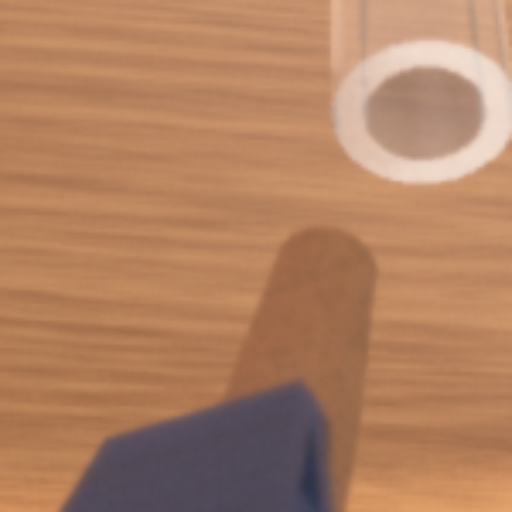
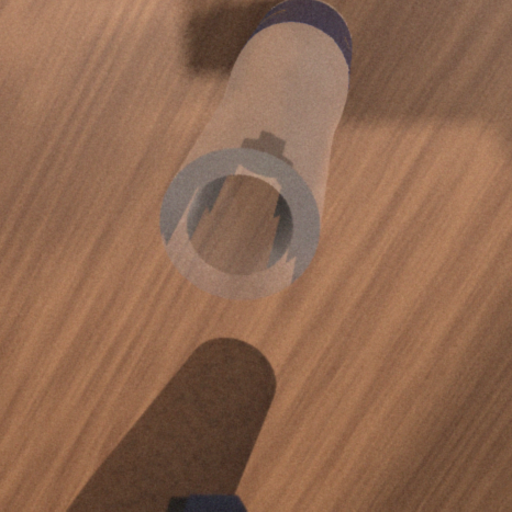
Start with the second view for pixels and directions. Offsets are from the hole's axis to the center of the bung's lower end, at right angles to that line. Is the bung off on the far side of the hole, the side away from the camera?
Yes
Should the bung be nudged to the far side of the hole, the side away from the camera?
No
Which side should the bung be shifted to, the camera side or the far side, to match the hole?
The camera side, 10.2 mm.
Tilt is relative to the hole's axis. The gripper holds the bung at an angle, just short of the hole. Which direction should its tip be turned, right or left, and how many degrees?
Left, 9 degrees
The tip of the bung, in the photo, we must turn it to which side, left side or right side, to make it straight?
left
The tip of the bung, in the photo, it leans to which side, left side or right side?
right
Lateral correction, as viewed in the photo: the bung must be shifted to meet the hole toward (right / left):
Left
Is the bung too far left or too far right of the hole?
right
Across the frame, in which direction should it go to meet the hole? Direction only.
left
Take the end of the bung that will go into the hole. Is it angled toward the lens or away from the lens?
Toward the lens
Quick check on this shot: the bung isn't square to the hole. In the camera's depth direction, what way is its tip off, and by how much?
Toward the camera, 8°
